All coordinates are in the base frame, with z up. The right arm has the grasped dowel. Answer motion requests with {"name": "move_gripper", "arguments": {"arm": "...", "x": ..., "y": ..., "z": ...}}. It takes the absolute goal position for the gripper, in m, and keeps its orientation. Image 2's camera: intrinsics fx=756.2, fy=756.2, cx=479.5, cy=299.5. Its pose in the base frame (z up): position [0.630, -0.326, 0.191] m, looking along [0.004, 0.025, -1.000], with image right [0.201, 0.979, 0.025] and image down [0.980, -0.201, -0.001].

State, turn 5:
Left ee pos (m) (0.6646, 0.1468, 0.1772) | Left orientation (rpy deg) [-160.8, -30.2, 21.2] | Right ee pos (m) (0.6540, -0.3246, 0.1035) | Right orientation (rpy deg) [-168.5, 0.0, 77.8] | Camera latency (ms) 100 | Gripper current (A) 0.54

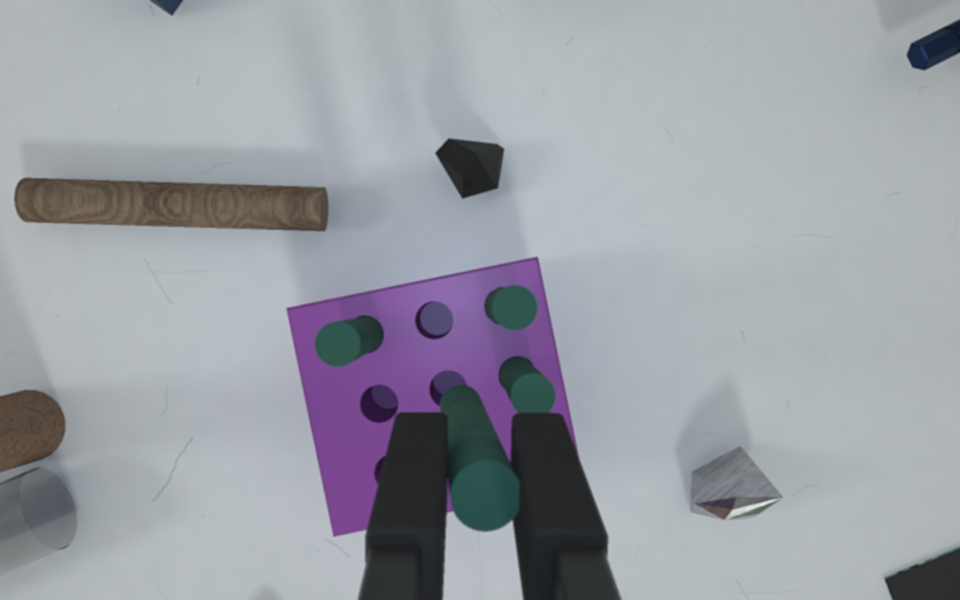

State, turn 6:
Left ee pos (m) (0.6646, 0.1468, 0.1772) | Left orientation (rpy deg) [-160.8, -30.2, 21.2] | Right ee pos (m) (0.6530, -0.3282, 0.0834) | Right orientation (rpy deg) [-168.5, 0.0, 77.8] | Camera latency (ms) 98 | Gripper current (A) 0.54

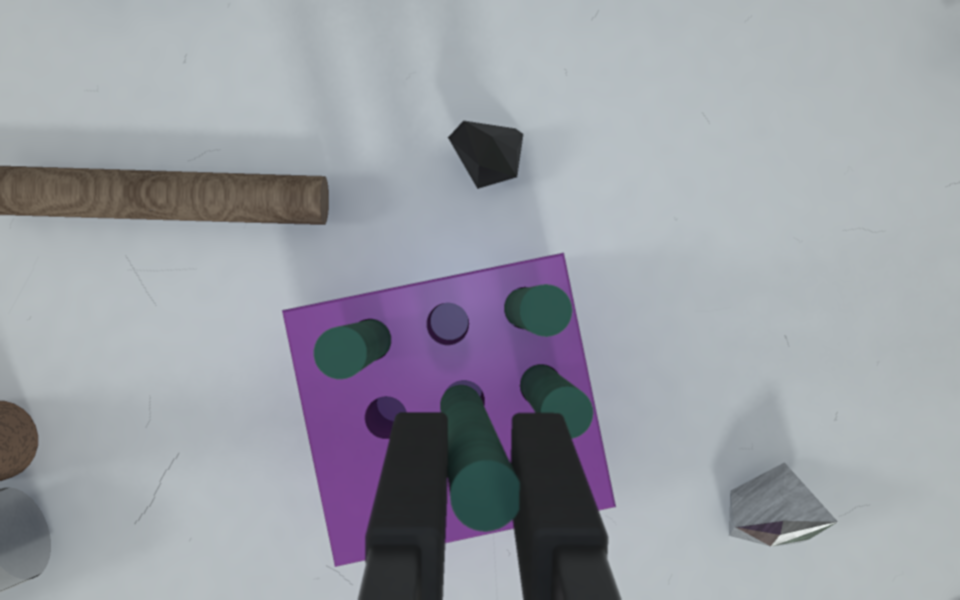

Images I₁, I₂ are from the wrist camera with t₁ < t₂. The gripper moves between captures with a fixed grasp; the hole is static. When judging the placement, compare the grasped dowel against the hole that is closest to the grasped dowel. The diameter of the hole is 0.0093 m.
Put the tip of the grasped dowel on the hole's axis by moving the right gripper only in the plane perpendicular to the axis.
{"name": "move_gripper", "arguments": {"arm": "right", "x": 0.6534, "y": -0.3276, "z": 0.0834}}
